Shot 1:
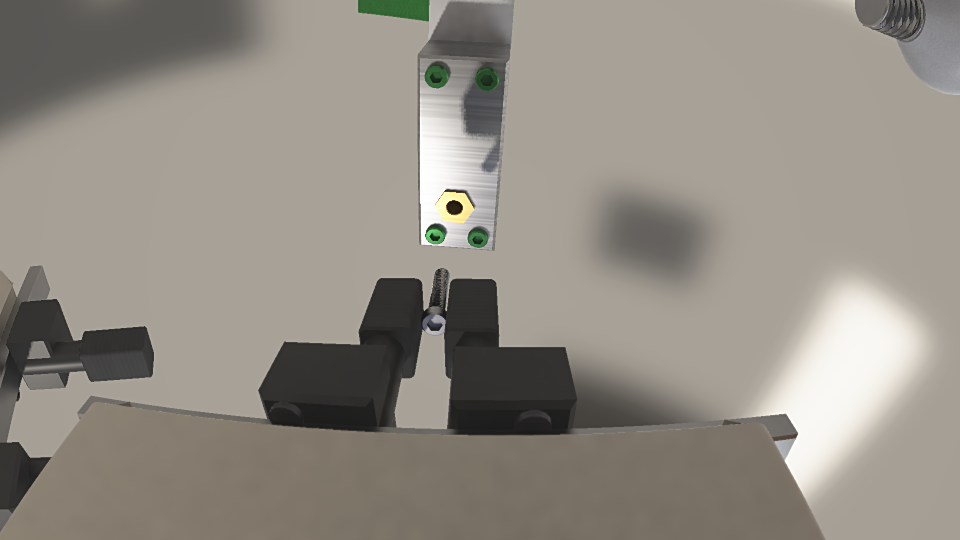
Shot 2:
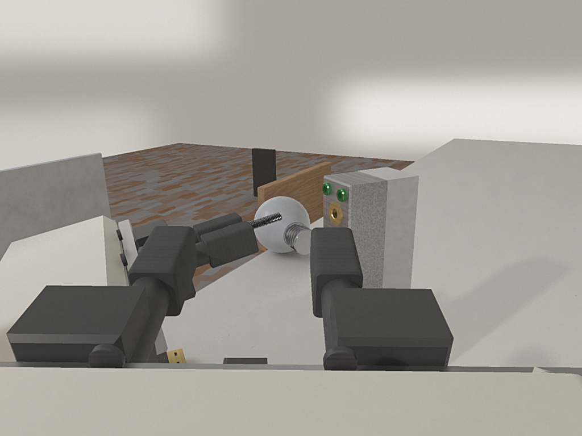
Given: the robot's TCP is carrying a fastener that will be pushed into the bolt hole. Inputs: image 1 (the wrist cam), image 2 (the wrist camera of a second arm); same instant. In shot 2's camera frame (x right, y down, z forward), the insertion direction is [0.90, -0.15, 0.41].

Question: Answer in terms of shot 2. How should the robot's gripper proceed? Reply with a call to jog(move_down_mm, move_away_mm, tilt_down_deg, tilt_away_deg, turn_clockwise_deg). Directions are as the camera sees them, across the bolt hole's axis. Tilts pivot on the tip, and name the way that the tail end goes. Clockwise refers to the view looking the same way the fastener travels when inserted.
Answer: jog(3.1, 1.1, -9, -6, 0)
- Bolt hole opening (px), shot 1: x=454, y=207
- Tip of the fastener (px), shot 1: x=442, y=274
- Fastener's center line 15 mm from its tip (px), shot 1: x=437, y=303
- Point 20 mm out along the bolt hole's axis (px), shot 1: x=446, y=245
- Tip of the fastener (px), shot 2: x=280, y=215
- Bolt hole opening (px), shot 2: x=334, y=213
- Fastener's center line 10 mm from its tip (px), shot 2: x=260, y=222
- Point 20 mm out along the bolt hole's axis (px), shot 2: x=297, y=219
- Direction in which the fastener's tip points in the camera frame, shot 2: [0.90, -0.31, 0.30]
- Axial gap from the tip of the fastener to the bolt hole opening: 28 mm
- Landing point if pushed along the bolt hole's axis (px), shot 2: x=334, y=207
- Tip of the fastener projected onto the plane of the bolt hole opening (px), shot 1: x=454, y=217
